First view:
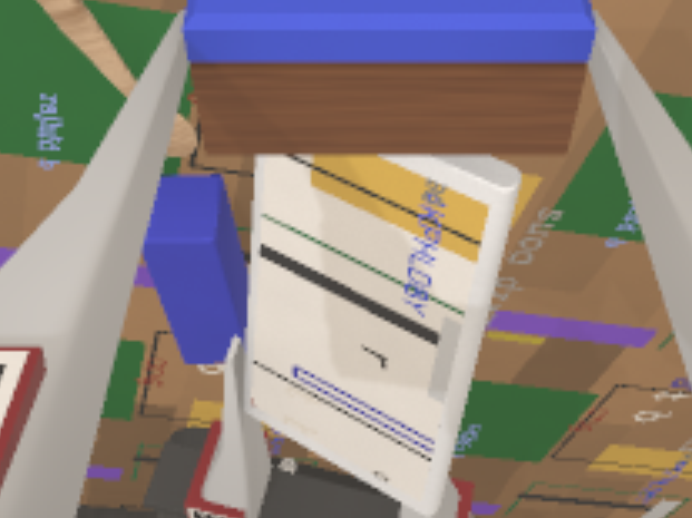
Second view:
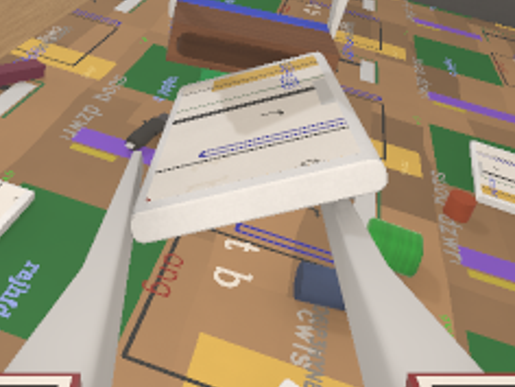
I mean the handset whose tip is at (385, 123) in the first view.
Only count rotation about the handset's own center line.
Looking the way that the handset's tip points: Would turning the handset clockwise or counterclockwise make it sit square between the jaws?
clockwise
